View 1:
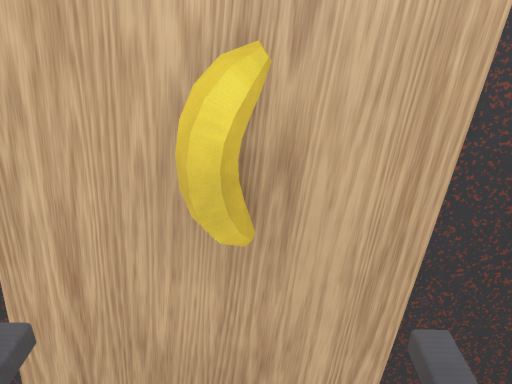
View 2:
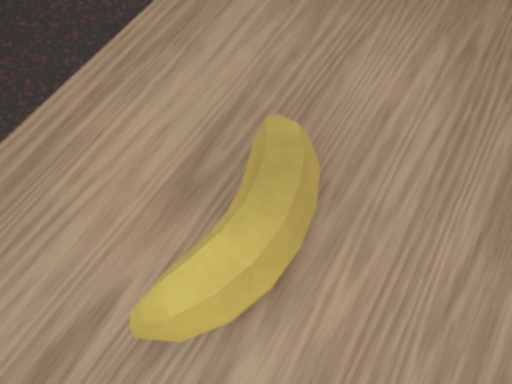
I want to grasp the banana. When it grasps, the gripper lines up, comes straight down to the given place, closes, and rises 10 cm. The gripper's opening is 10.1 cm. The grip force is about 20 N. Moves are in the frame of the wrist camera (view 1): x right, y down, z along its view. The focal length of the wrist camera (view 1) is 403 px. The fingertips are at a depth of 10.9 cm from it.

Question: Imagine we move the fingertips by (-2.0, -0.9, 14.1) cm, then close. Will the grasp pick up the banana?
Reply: No.
